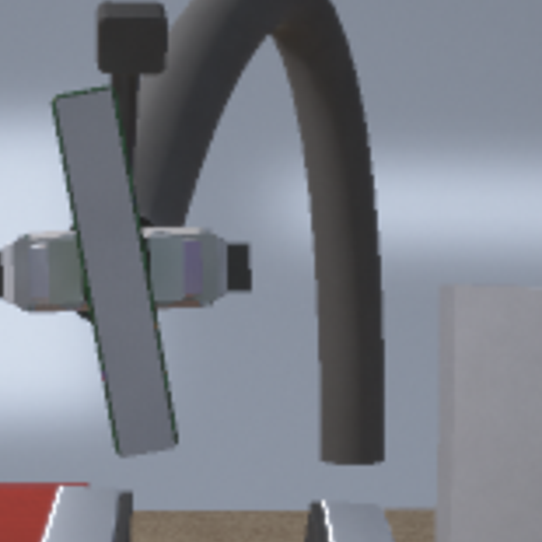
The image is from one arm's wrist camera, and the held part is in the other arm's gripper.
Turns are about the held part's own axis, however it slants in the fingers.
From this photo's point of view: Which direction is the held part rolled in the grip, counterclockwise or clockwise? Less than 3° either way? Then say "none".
Counterclockwise
